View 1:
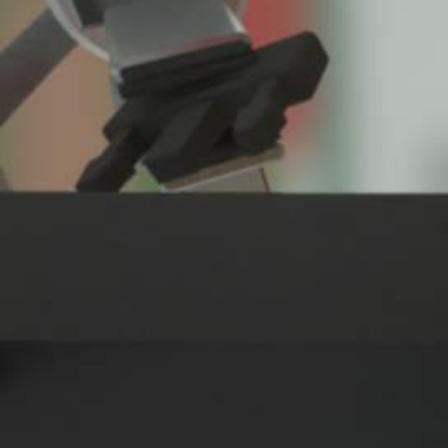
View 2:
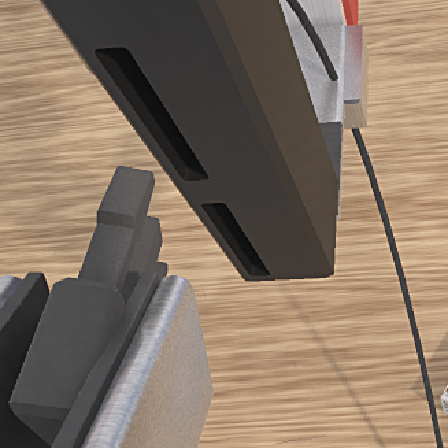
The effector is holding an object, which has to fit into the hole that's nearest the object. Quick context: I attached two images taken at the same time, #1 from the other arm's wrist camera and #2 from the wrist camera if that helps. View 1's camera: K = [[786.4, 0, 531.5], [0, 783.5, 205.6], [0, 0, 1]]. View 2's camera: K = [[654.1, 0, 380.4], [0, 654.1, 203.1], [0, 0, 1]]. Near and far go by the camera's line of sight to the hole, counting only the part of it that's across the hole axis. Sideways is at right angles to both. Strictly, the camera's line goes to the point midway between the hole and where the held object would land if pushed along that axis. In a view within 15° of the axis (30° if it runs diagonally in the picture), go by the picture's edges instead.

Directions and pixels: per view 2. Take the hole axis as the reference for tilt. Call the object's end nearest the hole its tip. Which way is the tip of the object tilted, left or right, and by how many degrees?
Right, 5 degrees
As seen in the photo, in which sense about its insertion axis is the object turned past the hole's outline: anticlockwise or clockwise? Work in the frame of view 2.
clockwise
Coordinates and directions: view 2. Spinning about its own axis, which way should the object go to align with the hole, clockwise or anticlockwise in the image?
It should go anticlockwise.
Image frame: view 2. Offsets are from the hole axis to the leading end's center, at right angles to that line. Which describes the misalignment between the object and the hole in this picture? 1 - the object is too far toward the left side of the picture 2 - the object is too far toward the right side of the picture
2
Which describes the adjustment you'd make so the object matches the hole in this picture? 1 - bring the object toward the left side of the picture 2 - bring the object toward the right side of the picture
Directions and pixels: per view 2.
1
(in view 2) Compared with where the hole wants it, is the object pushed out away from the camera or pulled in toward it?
Pulled in
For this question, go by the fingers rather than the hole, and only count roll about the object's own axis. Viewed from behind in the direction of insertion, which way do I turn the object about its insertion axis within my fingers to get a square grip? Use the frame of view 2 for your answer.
Anticlockwise
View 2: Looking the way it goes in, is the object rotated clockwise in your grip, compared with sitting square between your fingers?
Yes
